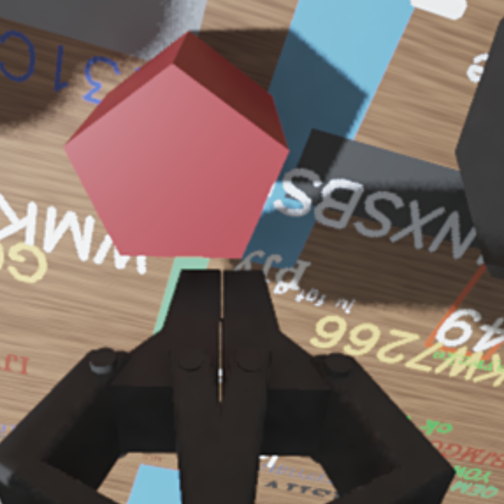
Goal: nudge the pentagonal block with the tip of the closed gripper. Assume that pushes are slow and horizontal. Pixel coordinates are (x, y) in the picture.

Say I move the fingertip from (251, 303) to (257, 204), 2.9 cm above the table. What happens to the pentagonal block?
It slides, and turns counterclockwise by about 25° (seen from above).
